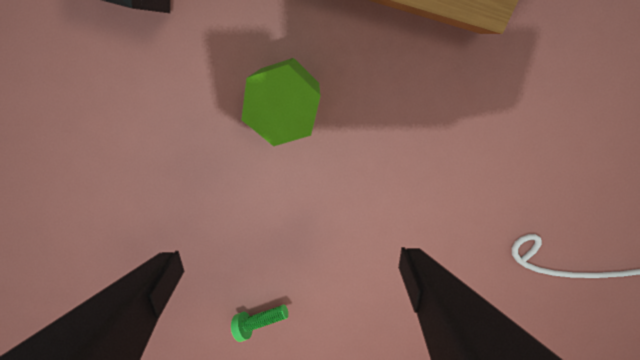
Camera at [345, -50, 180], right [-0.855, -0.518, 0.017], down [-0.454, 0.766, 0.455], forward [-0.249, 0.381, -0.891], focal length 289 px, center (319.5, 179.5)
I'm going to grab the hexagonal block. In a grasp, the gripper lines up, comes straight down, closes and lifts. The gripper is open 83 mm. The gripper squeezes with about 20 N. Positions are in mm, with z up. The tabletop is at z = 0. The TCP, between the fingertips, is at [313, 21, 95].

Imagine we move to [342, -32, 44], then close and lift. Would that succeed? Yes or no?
No

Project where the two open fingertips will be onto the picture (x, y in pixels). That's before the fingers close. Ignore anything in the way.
[205, 75] and [391, 73]
